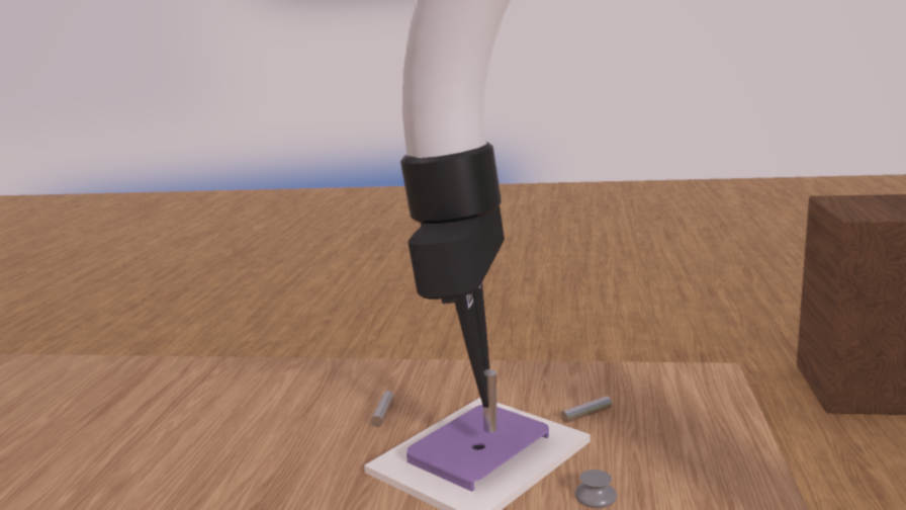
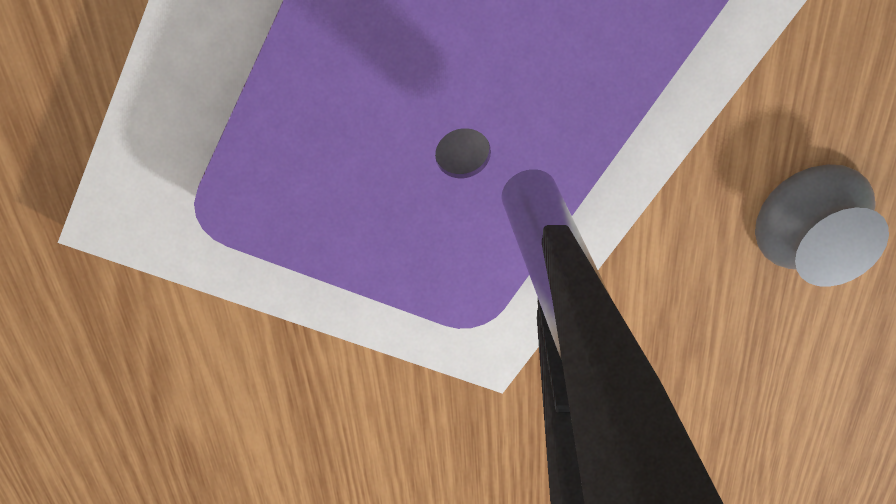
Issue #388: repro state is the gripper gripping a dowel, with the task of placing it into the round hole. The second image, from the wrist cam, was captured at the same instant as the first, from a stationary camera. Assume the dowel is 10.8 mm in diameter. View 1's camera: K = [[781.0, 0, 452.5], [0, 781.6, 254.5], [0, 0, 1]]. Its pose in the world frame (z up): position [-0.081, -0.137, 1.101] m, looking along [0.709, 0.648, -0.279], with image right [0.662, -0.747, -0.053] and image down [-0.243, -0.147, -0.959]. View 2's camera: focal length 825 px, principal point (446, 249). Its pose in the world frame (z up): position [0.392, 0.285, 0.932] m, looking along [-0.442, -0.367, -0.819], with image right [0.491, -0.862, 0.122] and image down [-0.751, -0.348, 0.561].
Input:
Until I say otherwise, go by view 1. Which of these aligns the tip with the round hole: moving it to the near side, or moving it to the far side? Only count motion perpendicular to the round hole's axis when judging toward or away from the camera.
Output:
Far side
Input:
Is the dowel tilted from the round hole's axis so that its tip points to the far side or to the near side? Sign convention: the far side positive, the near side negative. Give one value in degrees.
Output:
3
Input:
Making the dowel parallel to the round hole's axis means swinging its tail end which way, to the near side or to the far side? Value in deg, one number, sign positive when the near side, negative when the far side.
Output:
-3
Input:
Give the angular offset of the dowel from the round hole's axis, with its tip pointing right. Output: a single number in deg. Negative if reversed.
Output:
-1
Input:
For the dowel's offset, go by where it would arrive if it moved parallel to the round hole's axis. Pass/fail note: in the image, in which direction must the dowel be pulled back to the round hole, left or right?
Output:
Left
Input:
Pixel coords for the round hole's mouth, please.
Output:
(478, 446)
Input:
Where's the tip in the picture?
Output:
(490, 429)
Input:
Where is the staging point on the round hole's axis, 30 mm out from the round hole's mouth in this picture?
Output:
(476, 411)
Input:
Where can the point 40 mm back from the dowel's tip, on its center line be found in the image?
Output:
(489, 383)
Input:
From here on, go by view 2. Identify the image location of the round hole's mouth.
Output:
(463, 153)
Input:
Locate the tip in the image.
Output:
(529, 193)
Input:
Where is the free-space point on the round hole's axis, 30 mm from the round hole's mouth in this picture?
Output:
(486, 233)
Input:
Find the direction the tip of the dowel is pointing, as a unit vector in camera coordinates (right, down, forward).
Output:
[-0.15, -0.59, 0.79]
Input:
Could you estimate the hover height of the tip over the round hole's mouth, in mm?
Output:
16.2 mm
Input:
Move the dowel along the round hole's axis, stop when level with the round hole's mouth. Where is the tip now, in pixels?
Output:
(513, 154)
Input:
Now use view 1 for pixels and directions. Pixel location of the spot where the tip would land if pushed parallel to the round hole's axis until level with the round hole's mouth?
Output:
(491, 447)
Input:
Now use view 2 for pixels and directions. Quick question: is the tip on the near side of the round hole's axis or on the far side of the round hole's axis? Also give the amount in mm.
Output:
Far side, 4.1 mm
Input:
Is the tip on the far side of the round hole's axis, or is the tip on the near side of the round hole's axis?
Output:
Far side
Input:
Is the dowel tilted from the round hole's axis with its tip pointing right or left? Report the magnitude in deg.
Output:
Left, 1 degree
